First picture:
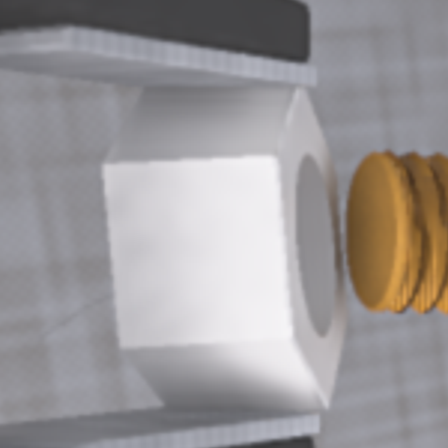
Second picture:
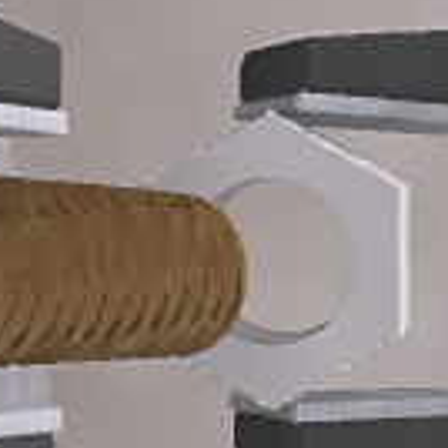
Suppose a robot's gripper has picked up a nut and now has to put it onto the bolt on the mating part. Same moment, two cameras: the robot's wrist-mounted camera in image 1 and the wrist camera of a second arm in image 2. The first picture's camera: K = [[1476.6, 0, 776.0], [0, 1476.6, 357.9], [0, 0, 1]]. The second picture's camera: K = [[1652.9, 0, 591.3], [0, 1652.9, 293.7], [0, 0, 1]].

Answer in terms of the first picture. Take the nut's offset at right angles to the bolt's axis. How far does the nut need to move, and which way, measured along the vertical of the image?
1.4 mm toward the top

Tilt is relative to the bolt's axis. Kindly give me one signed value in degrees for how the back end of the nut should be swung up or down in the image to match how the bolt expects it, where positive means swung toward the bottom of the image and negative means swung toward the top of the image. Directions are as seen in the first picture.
-4°

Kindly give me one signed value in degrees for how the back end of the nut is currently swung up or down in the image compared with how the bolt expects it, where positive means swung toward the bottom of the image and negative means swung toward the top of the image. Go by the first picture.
+4°

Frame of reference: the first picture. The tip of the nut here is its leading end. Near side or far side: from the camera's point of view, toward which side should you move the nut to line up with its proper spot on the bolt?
Far side

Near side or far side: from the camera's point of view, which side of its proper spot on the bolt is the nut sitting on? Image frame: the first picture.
Near side

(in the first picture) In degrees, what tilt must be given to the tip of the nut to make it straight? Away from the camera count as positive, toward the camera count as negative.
+29°

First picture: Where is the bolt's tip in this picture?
[369, 232]

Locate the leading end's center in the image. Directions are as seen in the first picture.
[316, 245]

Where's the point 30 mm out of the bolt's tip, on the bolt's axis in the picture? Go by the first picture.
[18, 223]

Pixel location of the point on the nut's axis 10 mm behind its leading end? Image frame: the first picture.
[201, 252]

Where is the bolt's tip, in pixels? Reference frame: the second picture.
[186, 274]

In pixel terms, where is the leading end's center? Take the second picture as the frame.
[271, 261]

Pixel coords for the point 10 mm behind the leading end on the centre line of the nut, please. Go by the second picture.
[283, 256]

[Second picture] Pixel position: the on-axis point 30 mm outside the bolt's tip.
[358, 278]

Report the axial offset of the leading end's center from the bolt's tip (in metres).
0.0067 m

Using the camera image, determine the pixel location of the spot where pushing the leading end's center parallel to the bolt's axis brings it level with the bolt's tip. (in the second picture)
[229, 260]

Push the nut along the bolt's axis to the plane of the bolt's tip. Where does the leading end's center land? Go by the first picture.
[388, 247]

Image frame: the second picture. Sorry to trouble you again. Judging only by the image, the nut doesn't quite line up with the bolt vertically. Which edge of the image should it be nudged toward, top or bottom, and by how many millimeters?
Bottom, 1.5 mm

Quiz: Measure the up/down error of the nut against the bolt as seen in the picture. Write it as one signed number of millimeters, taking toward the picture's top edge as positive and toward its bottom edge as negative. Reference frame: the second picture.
+1.5 mm
